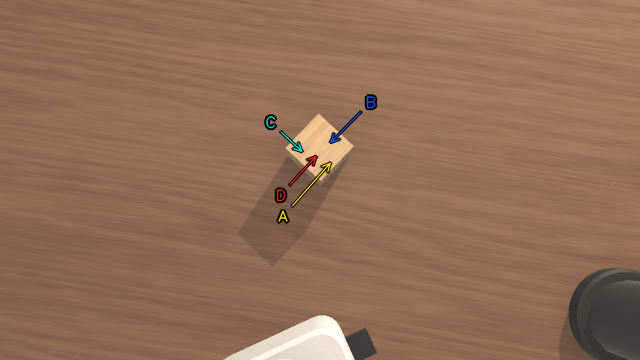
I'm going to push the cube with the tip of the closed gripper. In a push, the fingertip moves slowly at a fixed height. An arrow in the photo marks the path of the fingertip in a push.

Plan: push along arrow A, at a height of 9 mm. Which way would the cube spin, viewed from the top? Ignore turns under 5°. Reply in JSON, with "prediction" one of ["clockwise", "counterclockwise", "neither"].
{"prediction": "counterclockwise"}
